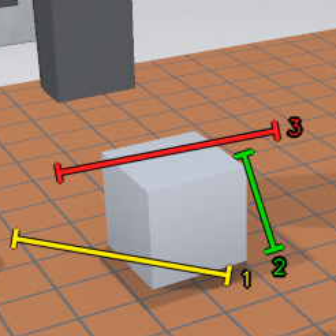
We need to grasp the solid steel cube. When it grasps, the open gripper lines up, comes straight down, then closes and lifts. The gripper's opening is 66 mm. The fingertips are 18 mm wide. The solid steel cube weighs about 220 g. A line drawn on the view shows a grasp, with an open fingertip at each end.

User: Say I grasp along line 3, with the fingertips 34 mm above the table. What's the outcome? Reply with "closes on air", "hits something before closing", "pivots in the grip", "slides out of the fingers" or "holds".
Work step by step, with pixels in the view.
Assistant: Open fingertips: (58, 172) and (276, 130)
Way in: clear.
Between the pads: nothing. They close 3 mm short of it.
Answer: closes on air
